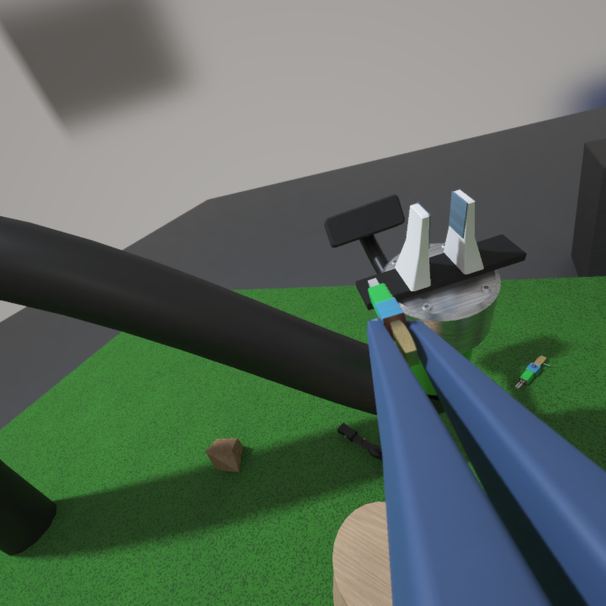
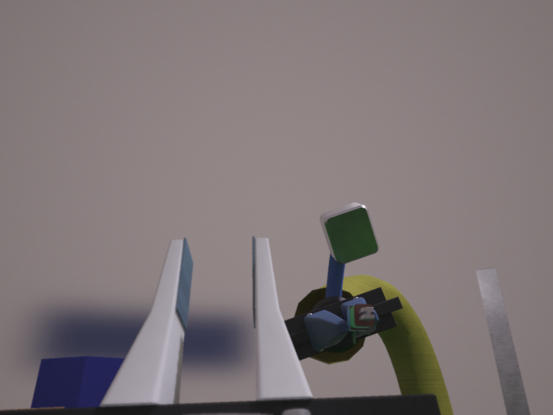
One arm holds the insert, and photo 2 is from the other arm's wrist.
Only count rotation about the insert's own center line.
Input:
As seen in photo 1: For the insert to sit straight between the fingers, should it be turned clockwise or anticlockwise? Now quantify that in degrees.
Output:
19 degrees clockwise
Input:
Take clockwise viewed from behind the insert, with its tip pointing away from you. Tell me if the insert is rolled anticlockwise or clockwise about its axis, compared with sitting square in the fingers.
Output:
Anticlockwise
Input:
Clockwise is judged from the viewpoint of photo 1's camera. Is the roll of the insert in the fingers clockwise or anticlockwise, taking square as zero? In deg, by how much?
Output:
19 degrees anticlockwise
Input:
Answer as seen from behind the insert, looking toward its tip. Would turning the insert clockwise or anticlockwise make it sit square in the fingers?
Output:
Clockwise
